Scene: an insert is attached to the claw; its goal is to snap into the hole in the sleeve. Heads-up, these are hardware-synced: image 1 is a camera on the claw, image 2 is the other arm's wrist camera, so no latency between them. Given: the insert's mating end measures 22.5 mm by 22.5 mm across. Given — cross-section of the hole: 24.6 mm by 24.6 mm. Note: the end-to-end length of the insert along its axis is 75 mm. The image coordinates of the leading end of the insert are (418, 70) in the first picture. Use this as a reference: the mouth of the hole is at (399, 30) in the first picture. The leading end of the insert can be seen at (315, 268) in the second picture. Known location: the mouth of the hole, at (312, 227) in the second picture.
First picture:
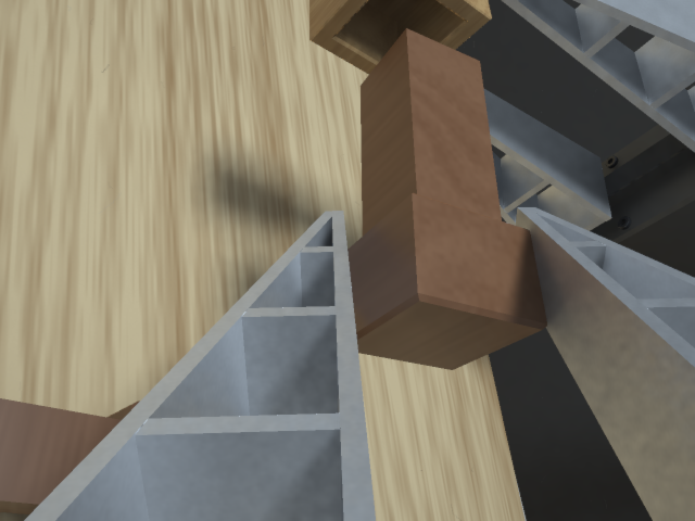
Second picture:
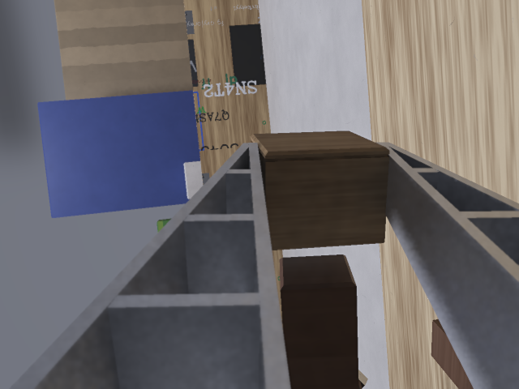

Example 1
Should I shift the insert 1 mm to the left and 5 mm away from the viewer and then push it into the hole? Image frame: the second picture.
No. Swing the insert's rear end 3 degrees to the left, pivoting on its leading end. Twist it 9 degrees clockwise, as seen from its rear end. Then make that move, and push it straight in.
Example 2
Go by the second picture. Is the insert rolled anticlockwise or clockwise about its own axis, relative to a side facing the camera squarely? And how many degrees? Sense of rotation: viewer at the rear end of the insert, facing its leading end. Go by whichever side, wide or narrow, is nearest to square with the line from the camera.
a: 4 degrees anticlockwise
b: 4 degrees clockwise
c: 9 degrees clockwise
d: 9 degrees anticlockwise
b
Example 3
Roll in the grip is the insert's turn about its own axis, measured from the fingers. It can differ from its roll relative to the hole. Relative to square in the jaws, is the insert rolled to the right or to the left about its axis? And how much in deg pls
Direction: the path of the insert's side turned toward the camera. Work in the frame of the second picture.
Right, 28 degrees
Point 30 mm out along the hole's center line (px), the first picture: (408, 113)
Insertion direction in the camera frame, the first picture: [-0.03, -0.85, 0.52]
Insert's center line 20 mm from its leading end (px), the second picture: (317, 324)
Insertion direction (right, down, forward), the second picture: [-0.01, -0.97, -0.25]
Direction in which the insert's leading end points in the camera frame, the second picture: [-0.07, -0.96, -0.25]
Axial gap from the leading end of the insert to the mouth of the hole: 12 mm
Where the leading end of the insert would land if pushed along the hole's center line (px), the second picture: (315, 233)
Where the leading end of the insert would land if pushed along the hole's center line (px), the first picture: (414, 39)
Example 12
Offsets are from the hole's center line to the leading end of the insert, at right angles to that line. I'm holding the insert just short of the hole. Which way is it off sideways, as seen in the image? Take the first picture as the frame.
Right.
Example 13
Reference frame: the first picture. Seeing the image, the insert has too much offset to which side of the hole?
The right
